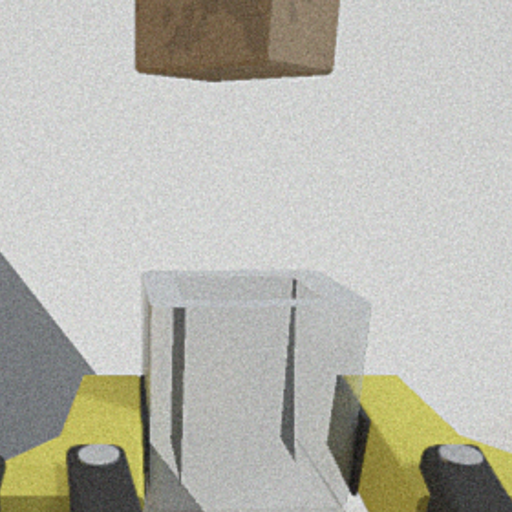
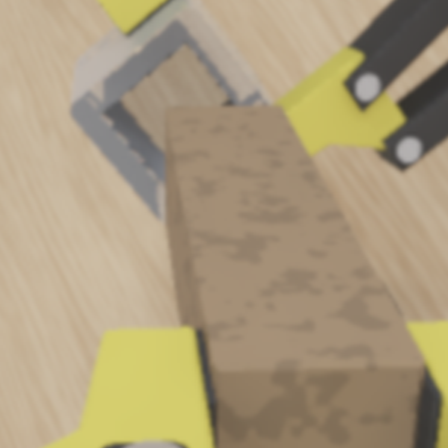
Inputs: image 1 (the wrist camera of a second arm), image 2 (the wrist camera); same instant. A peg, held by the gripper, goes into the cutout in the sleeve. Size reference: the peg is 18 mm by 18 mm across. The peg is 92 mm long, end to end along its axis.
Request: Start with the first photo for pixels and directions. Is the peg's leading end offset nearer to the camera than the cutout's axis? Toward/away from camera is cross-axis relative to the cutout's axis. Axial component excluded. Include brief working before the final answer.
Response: The first photo: tip at (235, 74), cutout at (244, 286)
The second photo: tip at (221, 163), cutout at (178, 120)
Let g be the gap along the axis, d the offset away from the first photo's camera, and s the offset to the right in the first photo
s ≈ -2.6 mm
In the first photo it looks 25.6 mm out along the axis: 0.98 g + 0.18 d = 25.6
In the second photo it looks 5.2 mm across the axis (right is positive): -0.96 d - 0.27 s = 5.2
Solving: g = 27.0 mm, d = -4.7 mm
So: Yes
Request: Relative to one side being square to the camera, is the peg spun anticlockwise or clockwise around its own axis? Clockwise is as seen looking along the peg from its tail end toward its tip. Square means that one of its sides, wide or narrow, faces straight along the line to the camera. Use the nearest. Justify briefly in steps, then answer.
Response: Across its tip, its midline runs from (177, 78) to (299, 70)
Square to the camera, that would run from (166, 75) to (305, 73)
So it's rolled about 29° clockwise
So: Clockwise
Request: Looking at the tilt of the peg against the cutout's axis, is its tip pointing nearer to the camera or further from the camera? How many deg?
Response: 0°
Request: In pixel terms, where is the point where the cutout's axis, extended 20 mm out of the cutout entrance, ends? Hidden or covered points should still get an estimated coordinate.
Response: (253, 134)
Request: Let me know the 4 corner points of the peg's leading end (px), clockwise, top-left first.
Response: (139, 73), (266, 64), (328, 75), (211, 82)
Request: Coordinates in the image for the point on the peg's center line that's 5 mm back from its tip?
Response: (237, 28)
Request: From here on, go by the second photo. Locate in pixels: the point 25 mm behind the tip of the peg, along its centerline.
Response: (237, 213)
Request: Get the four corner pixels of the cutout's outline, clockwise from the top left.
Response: (103, 113), (186, 43), (251, 127), (169, 193)
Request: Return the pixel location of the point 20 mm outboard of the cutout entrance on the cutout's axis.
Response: (184, 151)
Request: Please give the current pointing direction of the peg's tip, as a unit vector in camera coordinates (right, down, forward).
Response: [-0.03, -0.48, 0.88]
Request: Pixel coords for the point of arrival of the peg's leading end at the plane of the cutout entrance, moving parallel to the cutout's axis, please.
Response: (208, 120)
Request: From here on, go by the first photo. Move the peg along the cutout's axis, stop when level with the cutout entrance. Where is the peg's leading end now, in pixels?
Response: (225, 291)
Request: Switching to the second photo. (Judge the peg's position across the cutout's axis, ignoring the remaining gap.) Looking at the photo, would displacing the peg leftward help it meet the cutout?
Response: Yes
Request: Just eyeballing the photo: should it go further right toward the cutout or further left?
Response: It should go further left.
